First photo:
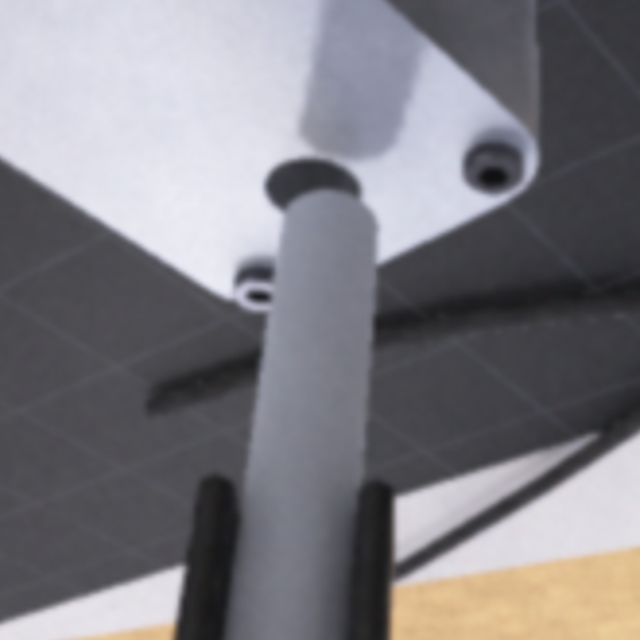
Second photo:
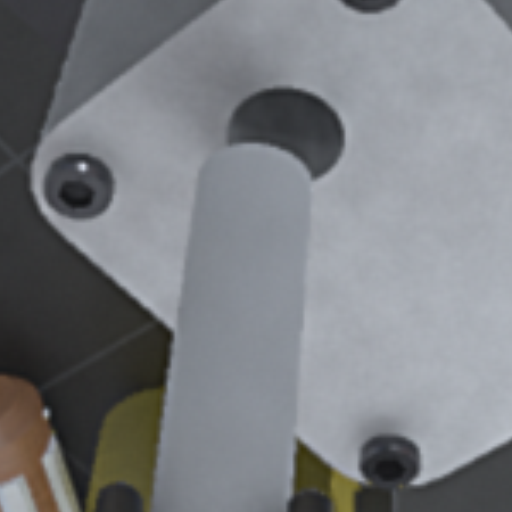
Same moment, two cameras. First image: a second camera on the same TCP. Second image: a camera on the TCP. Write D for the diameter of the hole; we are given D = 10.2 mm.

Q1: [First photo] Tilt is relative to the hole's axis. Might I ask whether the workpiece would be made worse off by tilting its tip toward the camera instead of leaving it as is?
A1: No
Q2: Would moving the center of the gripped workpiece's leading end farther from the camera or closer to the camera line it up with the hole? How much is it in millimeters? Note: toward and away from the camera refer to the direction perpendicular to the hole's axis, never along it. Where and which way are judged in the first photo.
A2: farther, 1.5 mm
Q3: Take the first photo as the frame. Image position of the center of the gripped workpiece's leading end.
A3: (330,227)
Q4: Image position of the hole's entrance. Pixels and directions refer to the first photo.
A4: (313,190)
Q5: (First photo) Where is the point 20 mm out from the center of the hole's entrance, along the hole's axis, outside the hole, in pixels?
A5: (297,351)
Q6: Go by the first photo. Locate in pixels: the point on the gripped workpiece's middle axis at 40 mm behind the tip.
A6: (294,567)
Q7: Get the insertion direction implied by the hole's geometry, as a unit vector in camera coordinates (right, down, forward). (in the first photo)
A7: [0.03, -0.84, 0.55]
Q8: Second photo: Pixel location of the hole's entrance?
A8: (285,137)
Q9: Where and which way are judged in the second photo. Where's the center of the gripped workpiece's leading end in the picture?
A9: (254,186)
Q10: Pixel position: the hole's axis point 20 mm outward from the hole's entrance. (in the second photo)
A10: (269,284)
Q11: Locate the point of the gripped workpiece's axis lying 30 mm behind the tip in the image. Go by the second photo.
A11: (224,476)
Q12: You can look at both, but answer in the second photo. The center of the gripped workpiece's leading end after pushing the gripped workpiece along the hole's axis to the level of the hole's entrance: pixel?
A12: (259,148)
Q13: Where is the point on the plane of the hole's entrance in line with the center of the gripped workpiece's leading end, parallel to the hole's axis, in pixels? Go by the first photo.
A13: (334,183)
